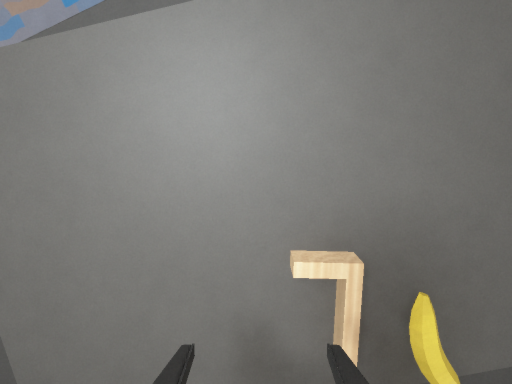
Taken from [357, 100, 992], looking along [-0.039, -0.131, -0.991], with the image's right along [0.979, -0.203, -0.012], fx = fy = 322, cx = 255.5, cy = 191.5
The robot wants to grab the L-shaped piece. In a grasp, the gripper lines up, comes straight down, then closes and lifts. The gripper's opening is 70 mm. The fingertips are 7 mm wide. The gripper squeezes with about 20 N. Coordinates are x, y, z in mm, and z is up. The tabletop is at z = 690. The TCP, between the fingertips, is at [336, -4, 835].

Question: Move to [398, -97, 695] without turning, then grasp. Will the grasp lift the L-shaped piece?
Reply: Yes

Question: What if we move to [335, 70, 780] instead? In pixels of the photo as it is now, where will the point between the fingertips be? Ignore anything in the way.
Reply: [236, 198]

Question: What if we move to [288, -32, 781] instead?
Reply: [201, 350]
